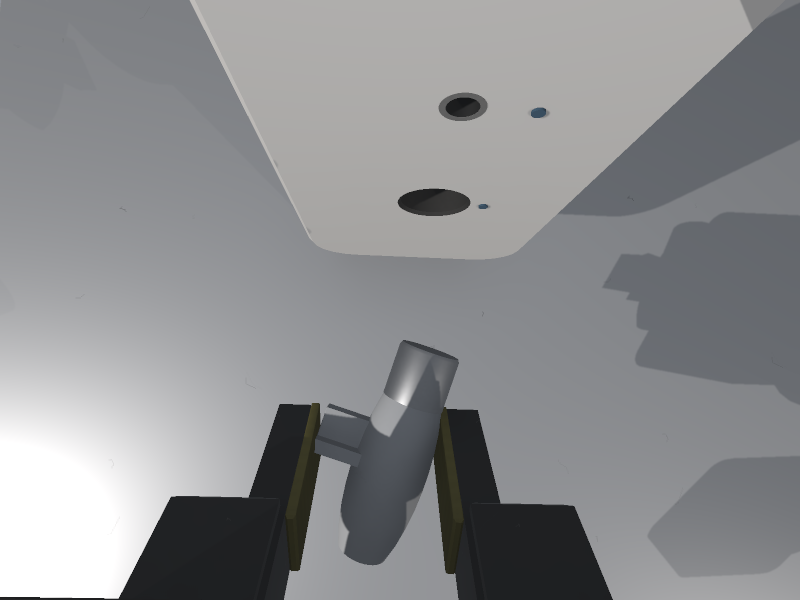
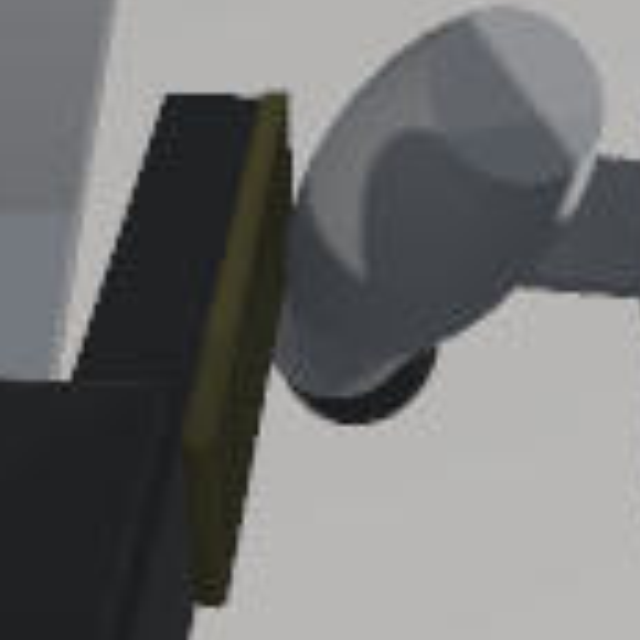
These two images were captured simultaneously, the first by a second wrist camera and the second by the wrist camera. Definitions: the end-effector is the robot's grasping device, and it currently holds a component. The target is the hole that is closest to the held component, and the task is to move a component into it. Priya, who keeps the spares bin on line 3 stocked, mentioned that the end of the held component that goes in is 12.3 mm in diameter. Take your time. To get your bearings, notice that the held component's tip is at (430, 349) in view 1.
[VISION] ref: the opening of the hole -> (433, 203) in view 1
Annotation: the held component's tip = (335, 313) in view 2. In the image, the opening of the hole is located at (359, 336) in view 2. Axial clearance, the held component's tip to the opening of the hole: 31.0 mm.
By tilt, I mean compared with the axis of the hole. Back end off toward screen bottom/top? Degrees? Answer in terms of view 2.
Toward screen top, 10°

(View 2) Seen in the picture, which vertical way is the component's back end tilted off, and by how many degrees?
Up, 10°

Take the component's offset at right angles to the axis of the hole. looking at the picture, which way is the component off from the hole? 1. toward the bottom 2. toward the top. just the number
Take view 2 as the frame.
1

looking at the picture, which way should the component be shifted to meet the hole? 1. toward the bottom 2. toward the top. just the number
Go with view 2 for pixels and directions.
2

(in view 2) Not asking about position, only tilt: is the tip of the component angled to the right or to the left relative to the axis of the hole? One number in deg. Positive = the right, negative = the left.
-17

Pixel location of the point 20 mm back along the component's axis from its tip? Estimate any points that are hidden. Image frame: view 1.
(397, 445)

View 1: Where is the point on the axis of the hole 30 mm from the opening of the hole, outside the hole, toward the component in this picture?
(430, 345)

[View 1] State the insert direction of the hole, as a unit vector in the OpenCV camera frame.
[0.03, -0.98, 0.17]

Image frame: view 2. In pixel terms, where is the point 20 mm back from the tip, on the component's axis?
(406, 225)

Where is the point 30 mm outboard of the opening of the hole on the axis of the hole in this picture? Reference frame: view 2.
(334, 301)

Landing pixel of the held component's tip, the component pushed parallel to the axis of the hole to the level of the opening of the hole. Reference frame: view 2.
(360, 347)

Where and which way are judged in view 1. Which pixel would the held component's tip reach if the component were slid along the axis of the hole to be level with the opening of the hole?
(433, 201)
